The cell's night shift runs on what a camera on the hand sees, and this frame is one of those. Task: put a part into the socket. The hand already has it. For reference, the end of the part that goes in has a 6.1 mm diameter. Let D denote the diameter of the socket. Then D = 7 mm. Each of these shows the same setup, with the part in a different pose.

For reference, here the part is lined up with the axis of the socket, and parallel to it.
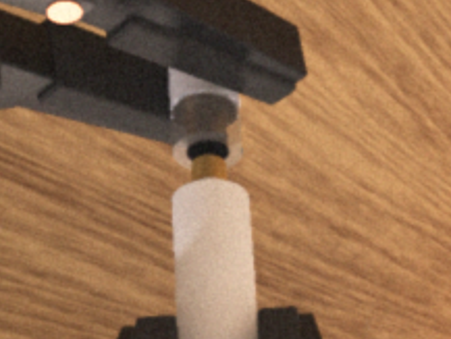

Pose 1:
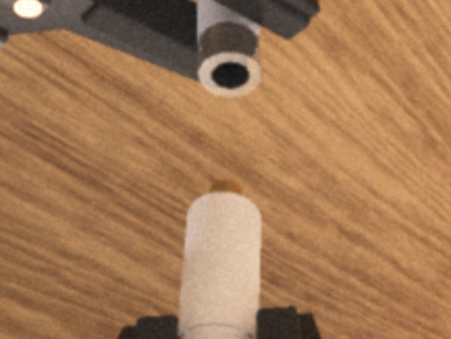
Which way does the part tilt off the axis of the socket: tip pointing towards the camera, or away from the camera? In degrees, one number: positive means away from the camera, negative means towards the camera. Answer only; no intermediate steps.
12

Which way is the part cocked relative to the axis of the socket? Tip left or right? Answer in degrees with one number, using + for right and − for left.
4

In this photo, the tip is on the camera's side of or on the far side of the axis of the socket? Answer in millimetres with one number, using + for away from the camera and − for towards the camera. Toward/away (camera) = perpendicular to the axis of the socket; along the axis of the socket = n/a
-0.6

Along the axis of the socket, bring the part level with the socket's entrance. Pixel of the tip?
(221, 73)

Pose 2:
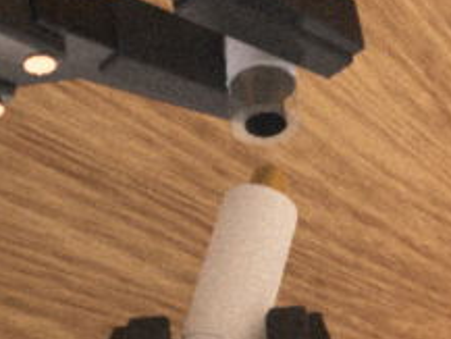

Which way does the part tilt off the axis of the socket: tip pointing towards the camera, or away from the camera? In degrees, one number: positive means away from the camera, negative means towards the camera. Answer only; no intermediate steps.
6

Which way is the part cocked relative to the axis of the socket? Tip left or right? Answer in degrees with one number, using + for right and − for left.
17

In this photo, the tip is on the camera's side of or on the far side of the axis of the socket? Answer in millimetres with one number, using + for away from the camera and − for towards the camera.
4.5

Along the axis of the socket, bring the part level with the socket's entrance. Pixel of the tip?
(267, 140)

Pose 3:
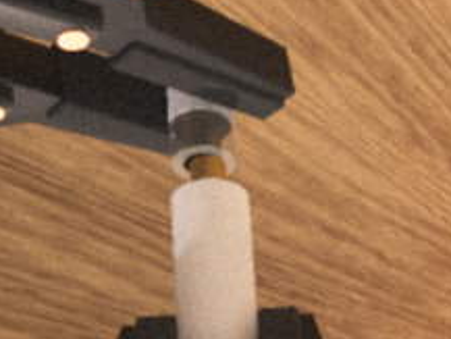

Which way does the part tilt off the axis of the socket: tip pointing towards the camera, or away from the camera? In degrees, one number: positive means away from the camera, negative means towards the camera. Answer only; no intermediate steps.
0

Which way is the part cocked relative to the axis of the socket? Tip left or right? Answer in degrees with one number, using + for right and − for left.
0

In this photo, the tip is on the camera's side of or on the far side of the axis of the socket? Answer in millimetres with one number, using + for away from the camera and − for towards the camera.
-12.2

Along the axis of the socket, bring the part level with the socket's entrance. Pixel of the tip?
(205, 124)

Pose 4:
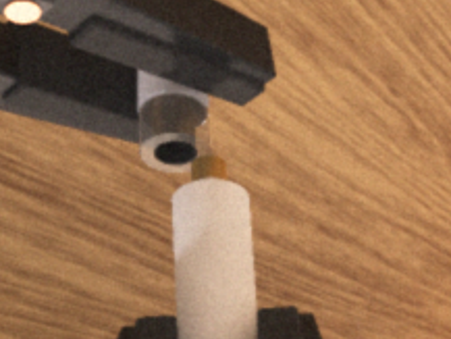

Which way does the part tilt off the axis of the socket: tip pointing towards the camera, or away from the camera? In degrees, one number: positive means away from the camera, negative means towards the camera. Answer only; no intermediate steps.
0

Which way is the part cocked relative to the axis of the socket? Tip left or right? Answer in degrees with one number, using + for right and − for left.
0

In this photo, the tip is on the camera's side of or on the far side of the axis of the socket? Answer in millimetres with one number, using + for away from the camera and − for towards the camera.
0.1

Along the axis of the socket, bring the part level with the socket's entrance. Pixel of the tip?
(207, 153)

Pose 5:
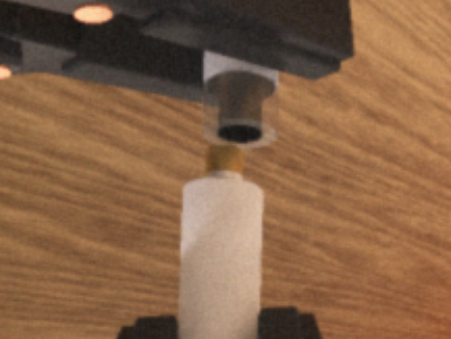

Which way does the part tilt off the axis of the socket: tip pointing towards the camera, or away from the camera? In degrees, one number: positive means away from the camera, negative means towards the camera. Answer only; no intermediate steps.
0

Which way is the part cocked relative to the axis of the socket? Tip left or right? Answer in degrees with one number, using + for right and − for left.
0

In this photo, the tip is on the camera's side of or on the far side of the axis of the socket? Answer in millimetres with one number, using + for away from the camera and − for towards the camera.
3.0

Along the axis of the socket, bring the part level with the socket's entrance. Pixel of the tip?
(224, 140)

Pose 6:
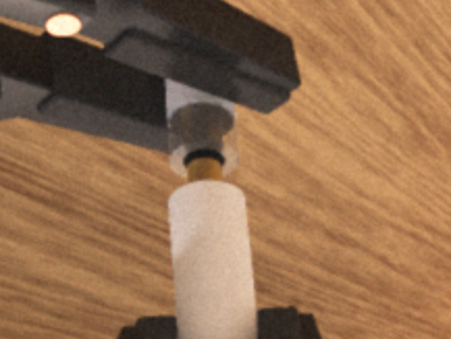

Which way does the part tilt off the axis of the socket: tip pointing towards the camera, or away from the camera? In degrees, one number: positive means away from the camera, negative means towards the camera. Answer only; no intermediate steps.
2

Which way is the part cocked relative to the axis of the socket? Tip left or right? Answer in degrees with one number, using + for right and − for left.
-1

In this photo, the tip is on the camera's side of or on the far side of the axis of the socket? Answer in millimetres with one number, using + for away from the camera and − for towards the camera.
-1.8

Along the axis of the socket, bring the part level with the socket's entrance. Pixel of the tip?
(203, 155)

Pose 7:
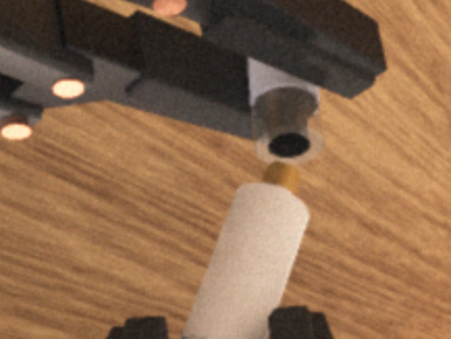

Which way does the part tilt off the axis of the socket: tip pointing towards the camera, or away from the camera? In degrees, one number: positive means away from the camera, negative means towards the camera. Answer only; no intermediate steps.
2

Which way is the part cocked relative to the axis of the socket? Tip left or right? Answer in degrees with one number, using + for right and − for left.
22

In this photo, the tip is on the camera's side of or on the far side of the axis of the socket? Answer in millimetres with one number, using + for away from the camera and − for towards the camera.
-0.3

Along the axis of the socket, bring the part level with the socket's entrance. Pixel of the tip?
(282, 145)
